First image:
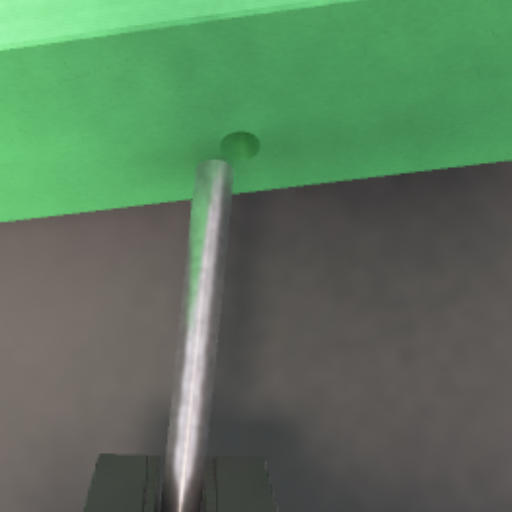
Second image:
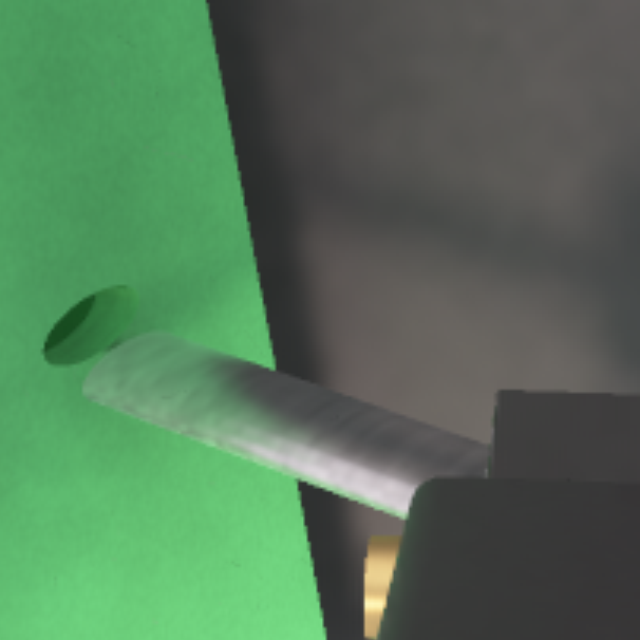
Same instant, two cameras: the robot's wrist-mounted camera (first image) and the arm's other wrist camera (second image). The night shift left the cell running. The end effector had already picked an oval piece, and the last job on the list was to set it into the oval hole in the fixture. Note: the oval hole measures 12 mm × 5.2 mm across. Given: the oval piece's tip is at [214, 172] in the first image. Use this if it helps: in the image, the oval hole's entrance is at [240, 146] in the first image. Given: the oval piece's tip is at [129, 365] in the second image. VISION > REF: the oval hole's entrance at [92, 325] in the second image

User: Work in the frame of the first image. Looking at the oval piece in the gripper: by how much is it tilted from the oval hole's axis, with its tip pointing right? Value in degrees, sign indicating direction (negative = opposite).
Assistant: 11
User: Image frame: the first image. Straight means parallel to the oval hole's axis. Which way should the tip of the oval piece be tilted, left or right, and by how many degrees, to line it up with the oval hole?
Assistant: Left, 11 degrees
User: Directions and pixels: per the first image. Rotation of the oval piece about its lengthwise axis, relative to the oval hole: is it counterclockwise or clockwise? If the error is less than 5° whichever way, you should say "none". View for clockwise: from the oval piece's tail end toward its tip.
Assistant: clockwise
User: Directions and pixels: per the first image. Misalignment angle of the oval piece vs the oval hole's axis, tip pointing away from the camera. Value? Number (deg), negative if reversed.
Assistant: 0
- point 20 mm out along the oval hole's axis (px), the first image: [256, 301]
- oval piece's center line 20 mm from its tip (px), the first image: [199, 327]
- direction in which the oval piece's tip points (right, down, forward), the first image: [0.10, -0.99, 0.14]
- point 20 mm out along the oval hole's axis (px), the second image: [284, 351]
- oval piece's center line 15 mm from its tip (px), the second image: [275, 418]
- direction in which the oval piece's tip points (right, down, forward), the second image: [-0.88, -0.26, 0.41]
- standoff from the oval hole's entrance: 2.9 mm
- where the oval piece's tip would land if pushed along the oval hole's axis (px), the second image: [104, 361]
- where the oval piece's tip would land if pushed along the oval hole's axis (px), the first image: [212, 150]
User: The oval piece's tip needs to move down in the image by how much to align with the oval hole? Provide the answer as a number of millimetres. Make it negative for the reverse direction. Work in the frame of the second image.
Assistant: -2.9
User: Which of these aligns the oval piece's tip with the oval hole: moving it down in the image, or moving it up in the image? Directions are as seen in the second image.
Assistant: up
